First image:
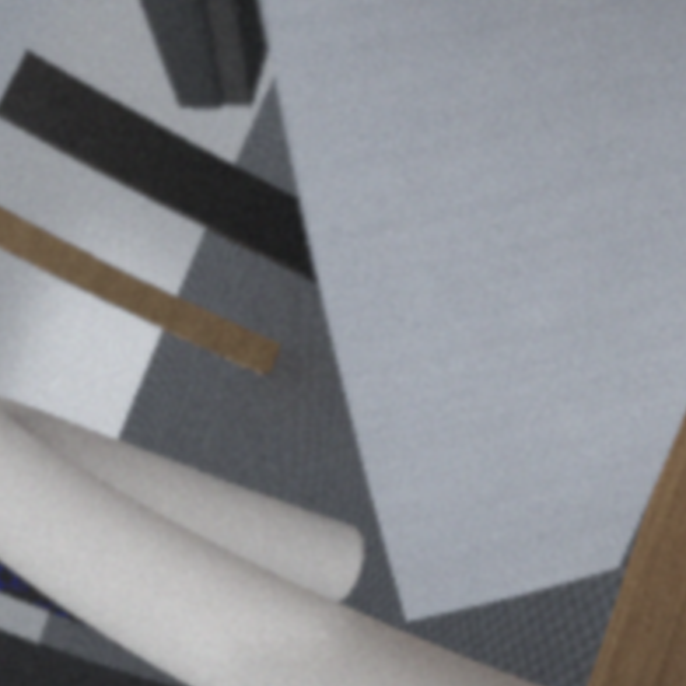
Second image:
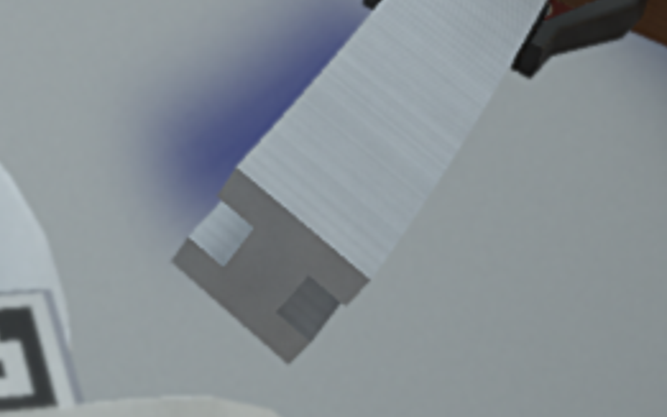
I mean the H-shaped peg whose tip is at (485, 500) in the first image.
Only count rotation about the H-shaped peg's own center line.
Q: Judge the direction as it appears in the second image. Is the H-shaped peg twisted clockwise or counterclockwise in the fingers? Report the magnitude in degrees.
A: 16° clockwise

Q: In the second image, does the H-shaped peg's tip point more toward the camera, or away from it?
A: Toward

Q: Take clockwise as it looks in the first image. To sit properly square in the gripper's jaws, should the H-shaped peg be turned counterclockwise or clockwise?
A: Clockwise

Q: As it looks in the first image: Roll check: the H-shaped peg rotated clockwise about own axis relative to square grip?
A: No
